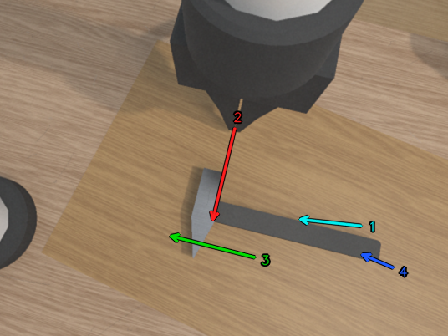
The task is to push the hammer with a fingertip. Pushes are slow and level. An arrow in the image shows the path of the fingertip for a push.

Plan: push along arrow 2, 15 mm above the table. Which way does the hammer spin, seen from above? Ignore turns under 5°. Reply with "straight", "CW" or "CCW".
straight
